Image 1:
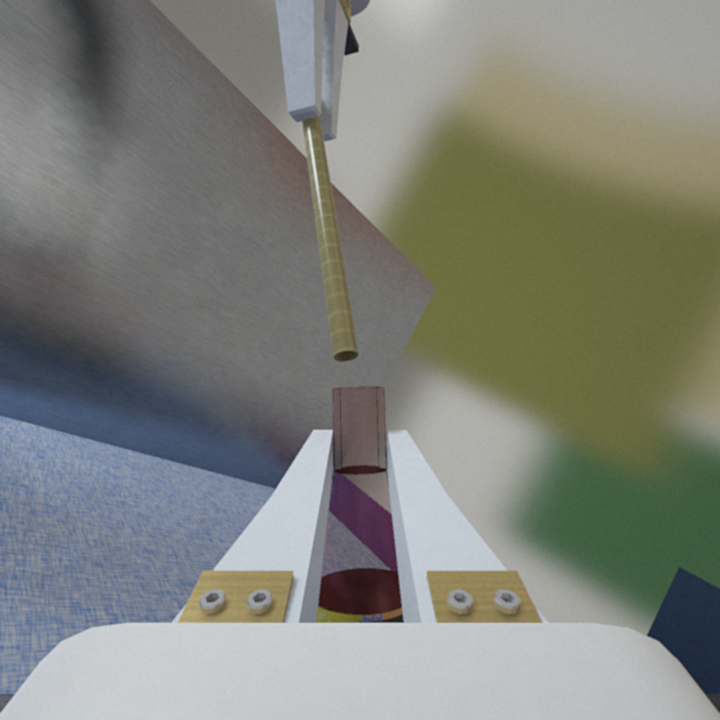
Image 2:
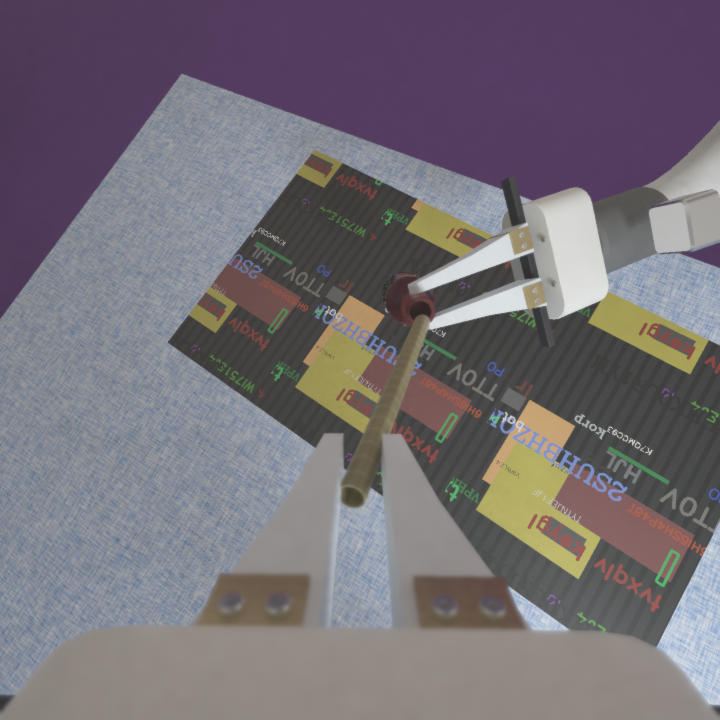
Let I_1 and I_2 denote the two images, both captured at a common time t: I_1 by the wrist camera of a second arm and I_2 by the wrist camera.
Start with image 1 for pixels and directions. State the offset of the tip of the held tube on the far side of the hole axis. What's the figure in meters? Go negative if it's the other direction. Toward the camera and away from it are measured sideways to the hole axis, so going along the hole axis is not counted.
0.002

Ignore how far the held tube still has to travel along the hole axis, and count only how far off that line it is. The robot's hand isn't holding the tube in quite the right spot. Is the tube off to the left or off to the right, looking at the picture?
It's off to the left.

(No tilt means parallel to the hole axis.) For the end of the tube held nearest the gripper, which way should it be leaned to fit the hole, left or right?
right

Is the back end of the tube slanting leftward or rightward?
It slants leftward.

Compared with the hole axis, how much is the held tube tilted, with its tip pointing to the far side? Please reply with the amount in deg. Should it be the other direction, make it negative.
-19

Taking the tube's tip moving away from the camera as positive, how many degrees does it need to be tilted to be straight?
19°
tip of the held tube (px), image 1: [346, 356]
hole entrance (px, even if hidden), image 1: [358, 387]
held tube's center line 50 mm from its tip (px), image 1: [331, 253]
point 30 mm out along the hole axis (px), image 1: [356, 311]
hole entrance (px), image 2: [420, 311]
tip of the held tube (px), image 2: [422, 321]
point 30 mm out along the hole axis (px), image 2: [426, 318]
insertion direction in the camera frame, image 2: [0.01, -0.24, 0.97]
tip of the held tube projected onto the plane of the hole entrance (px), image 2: [419, 319]
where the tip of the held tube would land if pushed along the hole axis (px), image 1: [346, 388]
